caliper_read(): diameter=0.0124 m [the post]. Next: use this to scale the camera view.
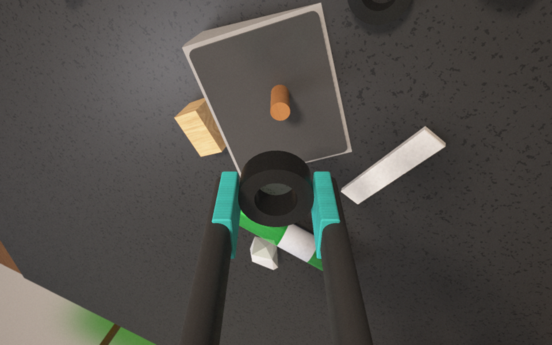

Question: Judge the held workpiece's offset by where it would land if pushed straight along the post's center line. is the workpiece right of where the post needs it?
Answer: no

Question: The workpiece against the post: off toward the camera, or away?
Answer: away
